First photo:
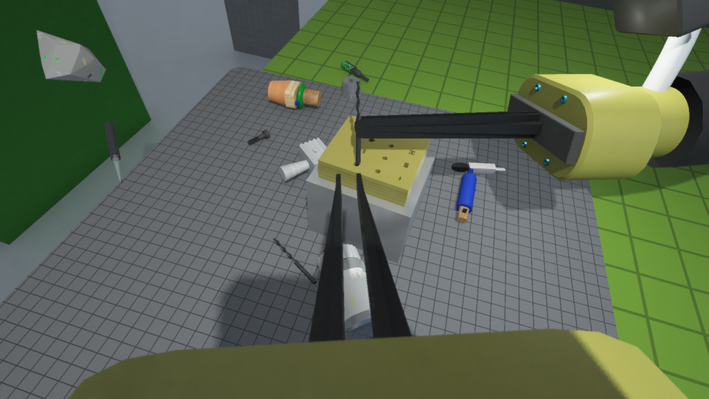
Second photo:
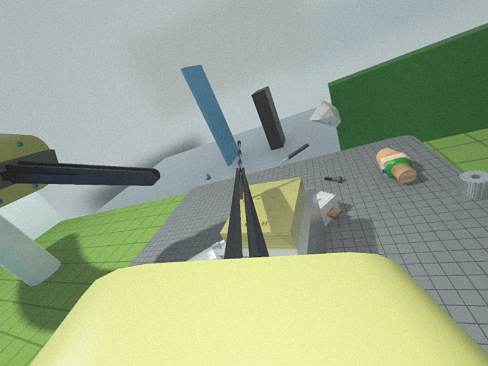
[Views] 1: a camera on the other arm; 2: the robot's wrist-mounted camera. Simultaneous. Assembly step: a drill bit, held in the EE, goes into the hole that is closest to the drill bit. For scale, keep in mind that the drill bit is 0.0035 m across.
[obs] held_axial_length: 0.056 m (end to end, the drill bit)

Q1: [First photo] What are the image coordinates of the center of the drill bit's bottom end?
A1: (358, 162)

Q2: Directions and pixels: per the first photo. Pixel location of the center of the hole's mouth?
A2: (356, 164)

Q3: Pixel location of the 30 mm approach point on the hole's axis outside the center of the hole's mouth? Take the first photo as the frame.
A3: (359, 131)

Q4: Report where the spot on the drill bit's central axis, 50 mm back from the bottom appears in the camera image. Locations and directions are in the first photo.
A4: (358, 91)

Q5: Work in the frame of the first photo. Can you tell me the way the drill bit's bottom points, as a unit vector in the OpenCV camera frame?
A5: [0.00, 0.87, 0.49]

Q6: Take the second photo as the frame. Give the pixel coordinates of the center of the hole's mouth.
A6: (245, 200)

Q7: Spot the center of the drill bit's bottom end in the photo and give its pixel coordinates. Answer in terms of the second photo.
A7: (241, 198)

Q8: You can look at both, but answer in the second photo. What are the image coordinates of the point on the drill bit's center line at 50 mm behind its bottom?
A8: (239, 147)

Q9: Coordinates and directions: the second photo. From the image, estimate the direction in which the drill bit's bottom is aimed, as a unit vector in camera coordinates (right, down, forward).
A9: [0.03, 0.91, 0.41]

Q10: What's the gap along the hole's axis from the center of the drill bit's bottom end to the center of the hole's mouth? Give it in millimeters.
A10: 4 mm

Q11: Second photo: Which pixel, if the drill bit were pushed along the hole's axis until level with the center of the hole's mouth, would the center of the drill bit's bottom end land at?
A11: (242, 201)

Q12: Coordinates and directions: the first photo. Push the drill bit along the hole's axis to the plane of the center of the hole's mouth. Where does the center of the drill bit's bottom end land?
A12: (358, 166)

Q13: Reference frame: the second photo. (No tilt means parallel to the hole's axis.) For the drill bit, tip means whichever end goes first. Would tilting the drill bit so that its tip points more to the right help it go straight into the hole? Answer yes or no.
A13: yes
